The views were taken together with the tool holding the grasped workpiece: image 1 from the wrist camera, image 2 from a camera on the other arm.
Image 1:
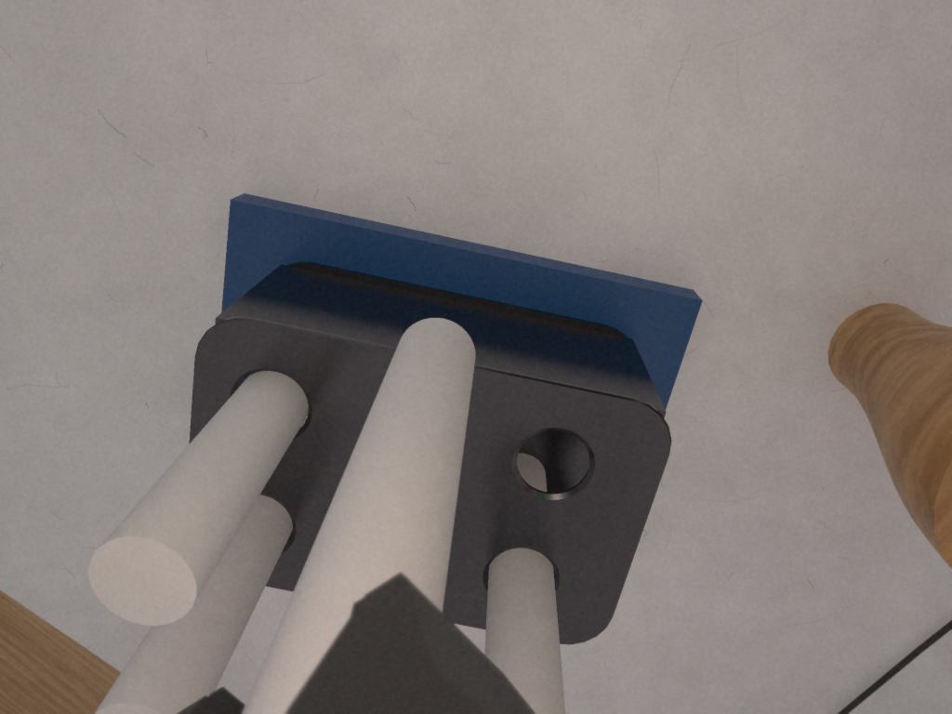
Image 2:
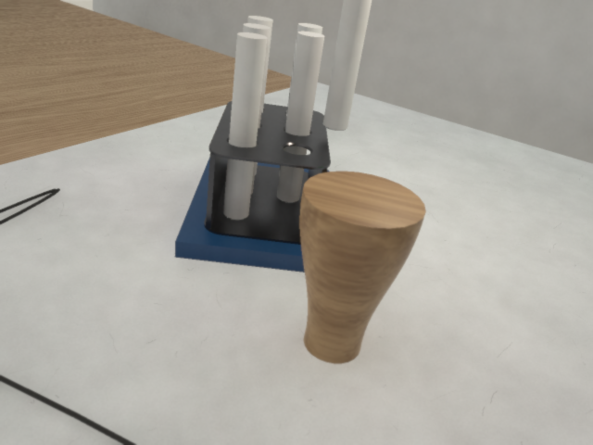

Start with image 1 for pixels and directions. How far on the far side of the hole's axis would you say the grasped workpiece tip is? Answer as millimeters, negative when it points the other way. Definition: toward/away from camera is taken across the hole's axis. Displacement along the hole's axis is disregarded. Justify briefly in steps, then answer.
Image 1: tip at (437, 353), hole at (553, 464)
Image 2: tip at (335, 126), hole at (297, 148)
Let g be the gap along the axis, d the offset away from image 1's camera, and s the offset to the right in image 1
s ≈ -26.4 mm
In image 1 it looks -24.9 mm out along the axis: 0.5 g + 0.86 d + 0.14 s = -24.9
In image 2 it looks 17.5 mm out along the axis: 0.93 g - 0.08 d - 0.35 s = 17.5
Solving: g = 6.4 mm, d = -28.4 mm
Answer: -28.4

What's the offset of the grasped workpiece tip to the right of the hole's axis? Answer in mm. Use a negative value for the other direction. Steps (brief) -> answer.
Tip at (437, 353), hole at (553, 464)
Gap along the axis ≈ 6.5 mm
Pushed straight in, it lands at (439, 342)
Its miss has a component of 118.5 px left
Scale that way ≈ 4.49 px/mm
Offset = 118.5 / 4.49 = 26.4 mm
Answer: -26.4

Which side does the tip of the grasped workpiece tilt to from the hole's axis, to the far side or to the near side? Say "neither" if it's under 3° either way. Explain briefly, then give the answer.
If it were straight, the grasped workpiece would be seen about 22° from end-on
It's seen about 22° from end-on
Its rear end leans 22 - 22 = 0°
Answer: neither
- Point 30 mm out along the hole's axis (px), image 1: (561, 543)
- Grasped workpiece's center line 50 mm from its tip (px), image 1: (403, 478)
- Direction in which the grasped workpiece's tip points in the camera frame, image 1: [0.05, -0.36, 0.93]
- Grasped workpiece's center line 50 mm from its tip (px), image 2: (349, 47)
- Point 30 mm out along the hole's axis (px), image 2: (304, 99)
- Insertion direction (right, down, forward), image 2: [-0.14, 0.87, 0.48]
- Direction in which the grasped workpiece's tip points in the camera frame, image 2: [-0.14, 0.87, 0.48]
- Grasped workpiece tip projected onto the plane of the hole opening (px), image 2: (333, 136)

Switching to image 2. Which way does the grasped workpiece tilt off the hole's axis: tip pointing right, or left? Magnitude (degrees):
0°
